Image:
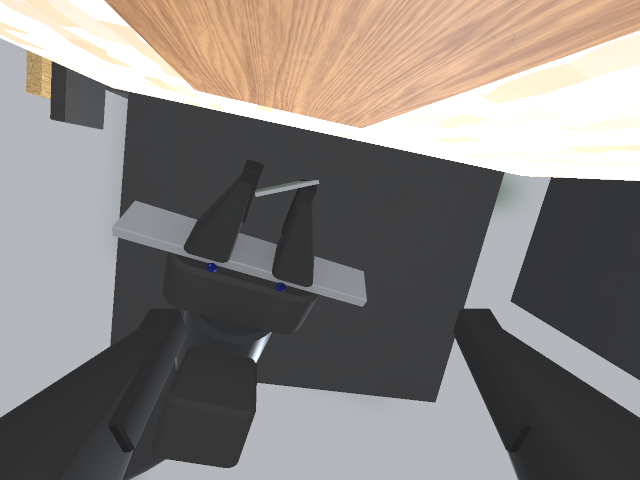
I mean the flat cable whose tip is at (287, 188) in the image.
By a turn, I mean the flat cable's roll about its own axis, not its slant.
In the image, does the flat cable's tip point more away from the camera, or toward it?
Toward

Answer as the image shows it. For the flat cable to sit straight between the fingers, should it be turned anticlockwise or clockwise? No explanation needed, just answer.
Clockwise
